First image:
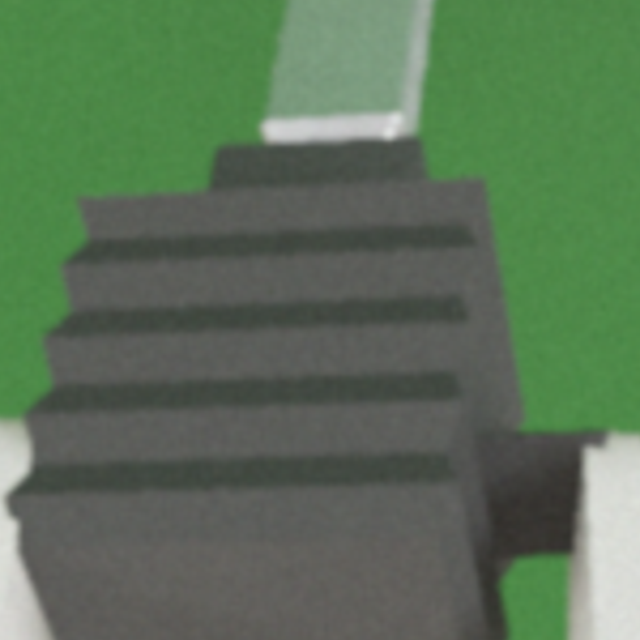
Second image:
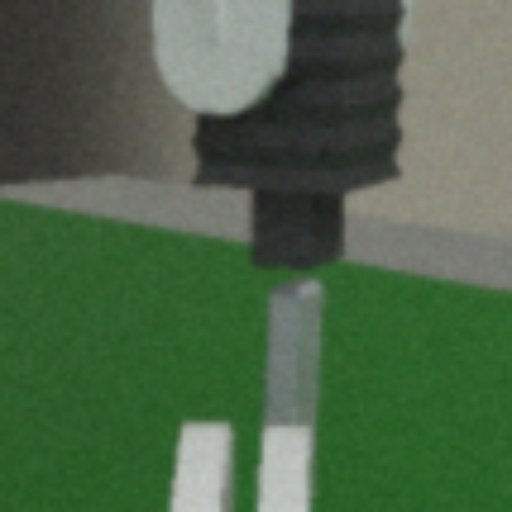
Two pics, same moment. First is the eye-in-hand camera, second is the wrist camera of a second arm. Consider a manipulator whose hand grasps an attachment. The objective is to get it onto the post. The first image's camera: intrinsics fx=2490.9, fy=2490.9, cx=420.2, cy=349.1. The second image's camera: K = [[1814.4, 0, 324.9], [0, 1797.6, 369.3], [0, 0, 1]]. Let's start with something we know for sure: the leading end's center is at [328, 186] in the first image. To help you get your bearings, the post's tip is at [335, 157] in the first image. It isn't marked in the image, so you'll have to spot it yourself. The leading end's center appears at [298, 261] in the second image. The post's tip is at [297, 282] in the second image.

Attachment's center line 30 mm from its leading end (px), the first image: [270, 568]
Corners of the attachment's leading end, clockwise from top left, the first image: [213, 141], [421, 130], [440, 230], [240, 239]
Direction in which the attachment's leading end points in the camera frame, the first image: [0.08, -0.74, 0.67]
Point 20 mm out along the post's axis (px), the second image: [304, 133]
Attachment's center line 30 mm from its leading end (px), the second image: [301, 34]
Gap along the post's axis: 2.8 mm
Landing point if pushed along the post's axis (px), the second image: [297, 282]
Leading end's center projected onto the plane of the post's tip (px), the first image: [333, 156]
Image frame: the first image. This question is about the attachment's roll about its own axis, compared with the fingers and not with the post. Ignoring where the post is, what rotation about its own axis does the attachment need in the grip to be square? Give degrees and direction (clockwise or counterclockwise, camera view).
9° clockwise
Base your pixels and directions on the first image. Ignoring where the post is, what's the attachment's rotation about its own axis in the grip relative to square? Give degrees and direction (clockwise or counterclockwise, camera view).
9° counterclockwise
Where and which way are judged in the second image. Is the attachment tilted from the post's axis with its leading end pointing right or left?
Right
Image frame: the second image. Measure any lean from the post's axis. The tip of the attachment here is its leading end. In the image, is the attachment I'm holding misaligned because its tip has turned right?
Yes
